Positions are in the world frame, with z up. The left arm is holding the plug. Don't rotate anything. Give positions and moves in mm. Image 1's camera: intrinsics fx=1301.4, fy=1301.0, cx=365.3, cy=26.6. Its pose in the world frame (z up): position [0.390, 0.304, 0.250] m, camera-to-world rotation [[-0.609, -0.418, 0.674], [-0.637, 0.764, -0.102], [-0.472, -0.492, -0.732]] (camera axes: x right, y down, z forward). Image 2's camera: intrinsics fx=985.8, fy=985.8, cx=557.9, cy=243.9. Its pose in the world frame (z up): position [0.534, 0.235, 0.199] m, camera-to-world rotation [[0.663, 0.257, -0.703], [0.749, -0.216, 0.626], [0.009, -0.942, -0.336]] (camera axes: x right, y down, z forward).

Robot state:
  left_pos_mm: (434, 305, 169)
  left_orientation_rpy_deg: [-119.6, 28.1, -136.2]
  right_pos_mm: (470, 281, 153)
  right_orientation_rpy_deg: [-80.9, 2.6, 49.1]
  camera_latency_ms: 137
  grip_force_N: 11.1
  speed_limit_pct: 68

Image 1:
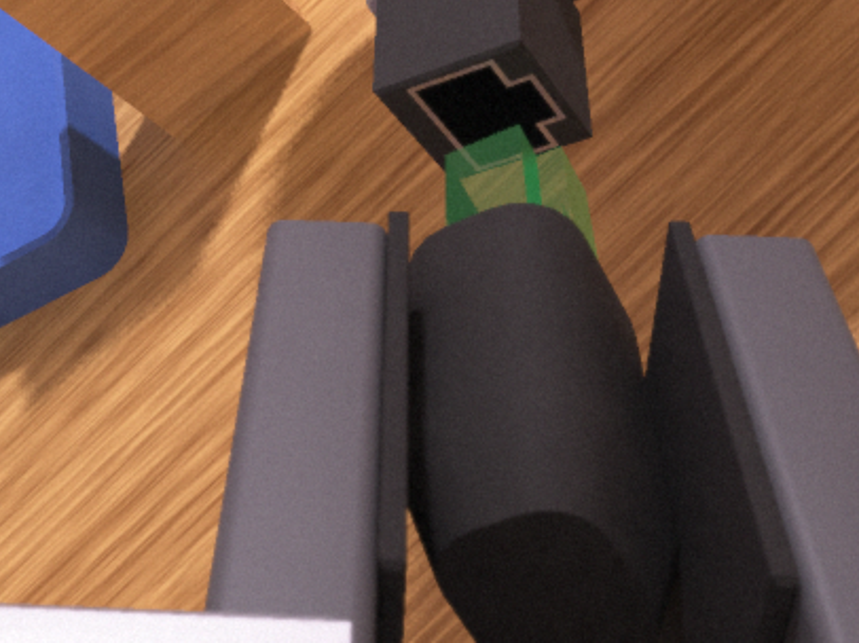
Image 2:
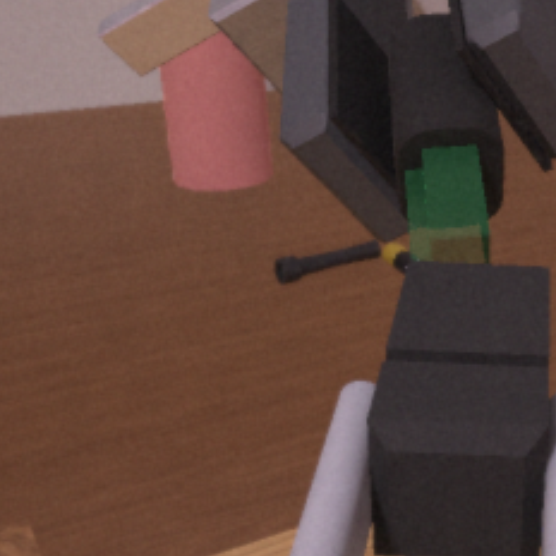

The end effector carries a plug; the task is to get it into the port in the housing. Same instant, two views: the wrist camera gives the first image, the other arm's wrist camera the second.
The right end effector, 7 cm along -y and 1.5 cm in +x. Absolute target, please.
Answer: (485, 211, 153)
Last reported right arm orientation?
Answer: [-80.9, 2.6, 49.1]
